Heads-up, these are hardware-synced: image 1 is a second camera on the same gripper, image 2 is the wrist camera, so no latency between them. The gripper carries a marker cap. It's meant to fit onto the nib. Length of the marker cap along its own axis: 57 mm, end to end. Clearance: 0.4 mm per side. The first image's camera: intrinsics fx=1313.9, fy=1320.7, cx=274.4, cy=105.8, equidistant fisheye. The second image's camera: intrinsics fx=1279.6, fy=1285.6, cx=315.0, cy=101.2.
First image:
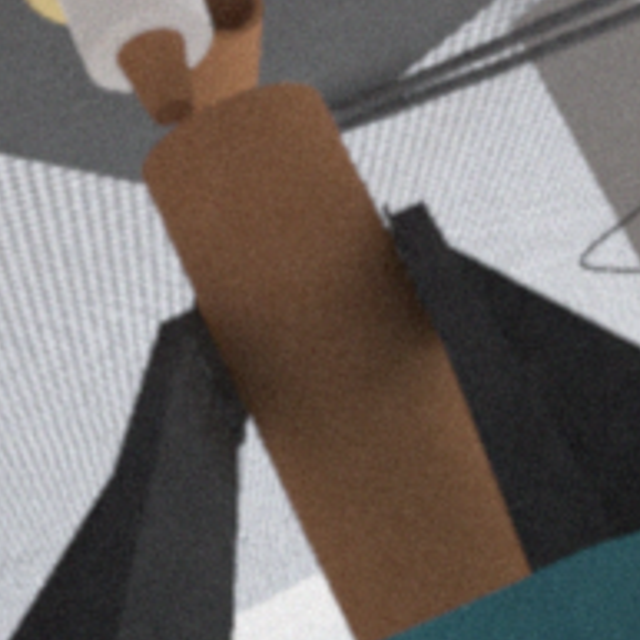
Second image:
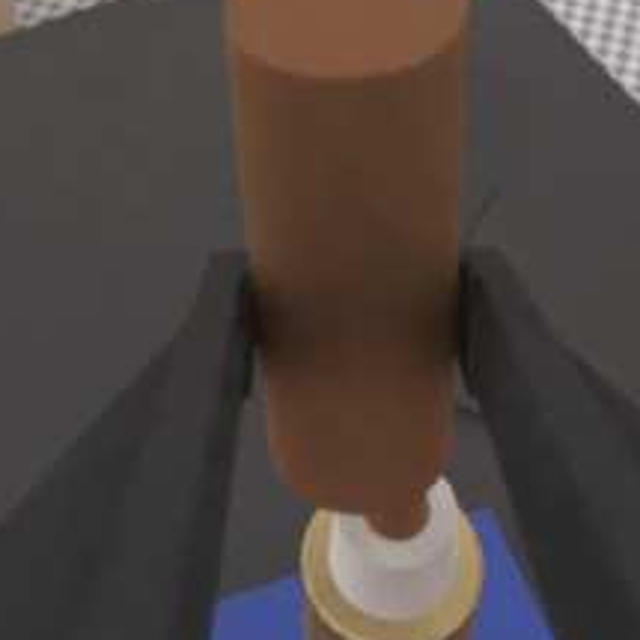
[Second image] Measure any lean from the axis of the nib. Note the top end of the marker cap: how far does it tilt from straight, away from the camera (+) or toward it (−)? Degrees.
8°

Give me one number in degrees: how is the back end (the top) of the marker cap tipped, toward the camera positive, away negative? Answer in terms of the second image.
-8°

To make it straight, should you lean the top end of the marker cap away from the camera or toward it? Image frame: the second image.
toward

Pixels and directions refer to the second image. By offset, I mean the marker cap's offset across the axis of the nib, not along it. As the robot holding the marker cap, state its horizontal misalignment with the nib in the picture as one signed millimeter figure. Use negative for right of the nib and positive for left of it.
+4.6 mm

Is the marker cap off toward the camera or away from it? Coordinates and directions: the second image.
away

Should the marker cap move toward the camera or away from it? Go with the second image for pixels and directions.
toward

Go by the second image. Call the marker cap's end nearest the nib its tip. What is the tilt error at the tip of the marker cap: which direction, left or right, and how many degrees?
Right, 3°

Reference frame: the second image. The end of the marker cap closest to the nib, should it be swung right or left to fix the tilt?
It should be swung left.

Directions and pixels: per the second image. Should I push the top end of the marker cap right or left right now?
Right
